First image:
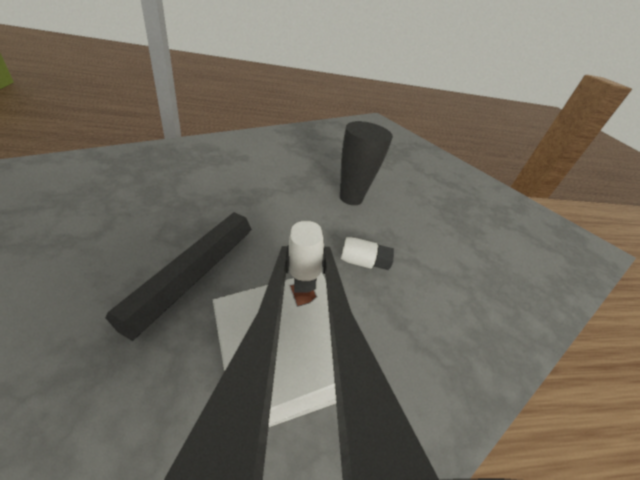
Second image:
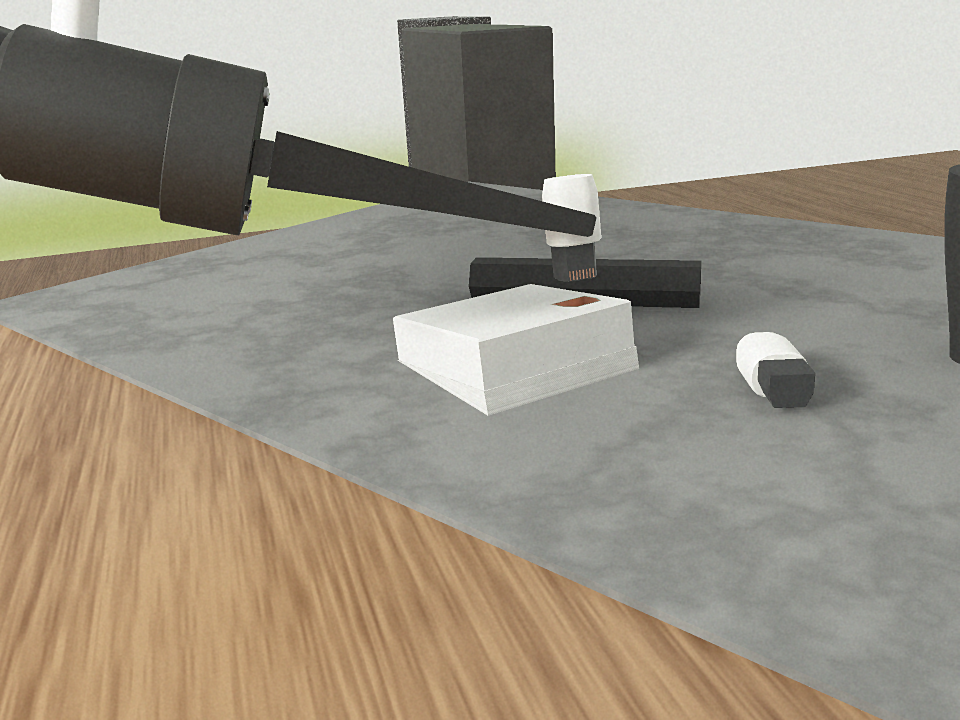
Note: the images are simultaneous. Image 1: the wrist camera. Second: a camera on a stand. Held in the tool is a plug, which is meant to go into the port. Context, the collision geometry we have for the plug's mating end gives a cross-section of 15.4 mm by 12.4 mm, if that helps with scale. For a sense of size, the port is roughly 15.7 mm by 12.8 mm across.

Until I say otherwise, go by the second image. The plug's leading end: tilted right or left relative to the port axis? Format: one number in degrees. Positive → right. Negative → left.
0

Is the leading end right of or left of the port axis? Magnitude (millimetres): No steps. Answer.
Right, 0.5 mm

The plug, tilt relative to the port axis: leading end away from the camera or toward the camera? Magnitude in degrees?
0 deg

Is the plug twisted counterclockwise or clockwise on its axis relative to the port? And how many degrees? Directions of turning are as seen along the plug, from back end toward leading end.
Clockwise, 20 deg

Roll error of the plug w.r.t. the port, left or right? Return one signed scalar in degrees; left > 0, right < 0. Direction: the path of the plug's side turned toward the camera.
20
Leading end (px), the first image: (305, 282)
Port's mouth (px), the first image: (303, 292)
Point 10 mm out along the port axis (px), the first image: (303, 282)
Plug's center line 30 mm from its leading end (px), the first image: (306, 245)
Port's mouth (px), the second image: (578, 302)
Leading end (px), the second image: (577, 277)
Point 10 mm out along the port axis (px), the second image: (575, 276)
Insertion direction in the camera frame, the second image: [0.12, 0.96, 0.26]
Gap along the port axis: 9.9 mm
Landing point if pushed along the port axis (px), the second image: (579, 302)
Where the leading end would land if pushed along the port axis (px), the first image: (305, 292)

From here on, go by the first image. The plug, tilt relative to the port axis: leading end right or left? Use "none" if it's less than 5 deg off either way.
none
